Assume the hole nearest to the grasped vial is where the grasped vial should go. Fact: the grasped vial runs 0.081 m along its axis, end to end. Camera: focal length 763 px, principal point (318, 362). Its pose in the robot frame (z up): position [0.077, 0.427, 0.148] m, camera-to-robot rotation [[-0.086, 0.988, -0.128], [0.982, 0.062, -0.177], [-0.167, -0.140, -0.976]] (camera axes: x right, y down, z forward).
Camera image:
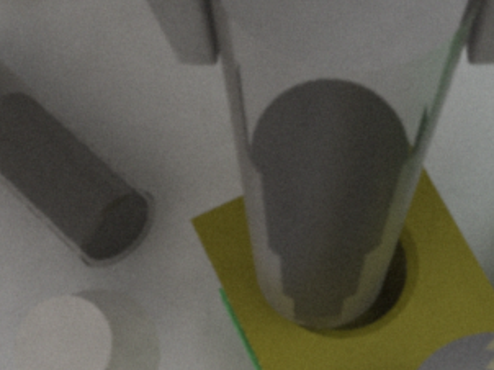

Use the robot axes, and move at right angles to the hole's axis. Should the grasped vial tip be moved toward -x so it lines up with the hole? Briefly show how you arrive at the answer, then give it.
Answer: Move to the right ≈ 4.1 mm, along [-0.11, 0.98, -0.14]
Move away from the viewer ≈ 0.7 mm, along [-0.99, -0.12, -0.07]
x: 4.1 × -0.11 + 0.7 × -0.99 = -1.1 mm
Answer: Yes
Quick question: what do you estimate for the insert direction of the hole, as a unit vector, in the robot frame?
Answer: [0.08, -0.13, -0.99]
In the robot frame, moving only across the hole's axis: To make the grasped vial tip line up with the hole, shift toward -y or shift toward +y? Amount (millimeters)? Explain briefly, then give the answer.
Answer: Move to the right ≈ 4.1 mm, along [-0.11, 0.98, -0.14]
Move away from the viewer ≈ 0.7 mm, along [-0.99, -0.12, -0.07]
y: 4.1 × 0.98 + 0.7 × -0.12 = 3.9 mm
Answer: 3.9 mm +y
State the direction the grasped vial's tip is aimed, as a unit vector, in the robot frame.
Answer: [0.09, -0.18, -0.98]
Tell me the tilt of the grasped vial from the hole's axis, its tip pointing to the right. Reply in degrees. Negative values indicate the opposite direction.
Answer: -3
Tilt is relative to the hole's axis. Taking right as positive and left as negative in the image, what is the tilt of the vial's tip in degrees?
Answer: -3°
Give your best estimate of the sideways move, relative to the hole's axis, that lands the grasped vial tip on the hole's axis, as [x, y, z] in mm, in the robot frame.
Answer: [-1.1, 4.0, -0.6]
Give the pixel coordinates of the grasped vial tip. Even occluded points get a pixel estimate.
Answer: (320, 267)
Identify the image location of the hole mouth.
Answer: (342, 264)
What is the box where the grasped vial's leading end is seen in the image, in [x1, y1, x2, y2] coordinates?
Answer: [262, 213, 377, 322]
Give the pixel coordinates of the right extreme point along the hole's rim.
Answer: (408, 262)
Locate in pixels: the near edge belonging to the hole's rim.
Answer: (344, 327)
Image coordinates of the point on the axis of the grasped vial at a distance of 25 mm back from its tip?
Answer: (324, 213)
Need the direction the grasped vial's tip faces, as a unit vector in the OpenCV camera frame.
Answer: [-0.03, 0.21, 0.98]
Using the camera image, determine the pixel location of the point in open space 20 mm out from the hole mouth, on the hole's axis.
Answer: (343, 222)
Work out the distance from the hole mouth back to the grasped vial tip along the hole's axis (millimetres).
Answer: 0.7
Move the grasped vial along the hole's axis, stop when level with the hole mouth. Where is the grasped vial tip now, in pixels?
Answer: (320, 268)
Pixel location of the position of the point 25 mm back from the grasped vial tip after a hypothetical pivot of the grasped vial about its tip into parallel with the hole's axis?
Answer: (316, 213)
